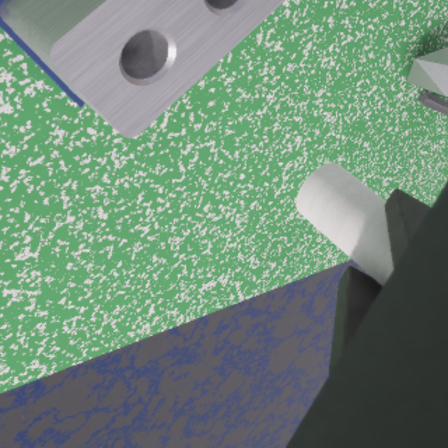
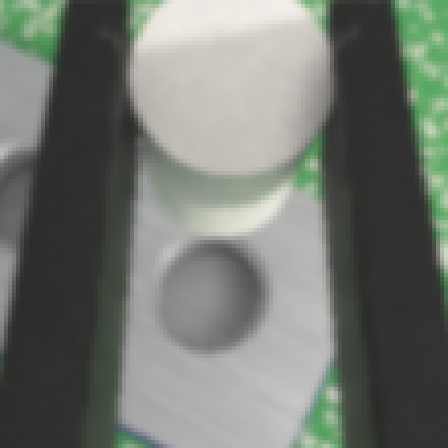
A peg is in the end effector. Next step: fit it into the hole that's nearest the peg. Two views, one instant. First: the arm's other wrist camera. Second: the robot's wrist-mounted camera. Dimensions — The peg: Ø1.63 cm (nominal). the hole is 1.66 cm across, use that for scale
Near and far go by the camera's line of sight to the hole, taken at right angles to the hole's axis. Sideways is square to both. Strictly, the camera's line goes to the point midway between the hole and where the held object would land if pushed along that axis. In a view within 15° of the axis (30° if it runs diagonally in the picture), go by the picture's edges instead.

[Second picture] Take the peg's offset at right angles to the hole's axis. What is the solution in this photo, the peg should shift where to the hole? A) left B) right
A
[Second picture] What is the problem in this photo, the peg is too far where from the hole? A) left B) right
B
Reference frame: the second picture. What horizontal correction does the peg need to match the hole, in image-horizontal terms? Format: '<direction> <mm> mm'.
left 2.0 mm
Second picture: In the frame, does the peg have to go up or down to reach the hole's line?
It has to go down in the frame.
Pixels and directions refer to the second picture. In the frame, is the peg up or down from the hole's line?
It's up from the line in the frame.
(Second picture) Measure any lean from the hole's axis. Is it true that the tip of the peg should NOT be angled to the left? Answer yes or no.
yes
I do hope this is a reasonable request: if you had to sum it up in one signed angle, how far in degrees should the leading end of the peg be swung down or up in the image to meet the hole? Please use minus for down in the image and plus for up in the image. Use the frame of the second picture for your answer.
-2°
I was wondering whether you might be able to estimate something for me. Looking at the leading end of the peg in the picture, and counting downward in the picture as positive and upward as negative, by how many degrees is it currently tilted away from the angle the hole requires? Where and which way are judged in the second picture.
-2°
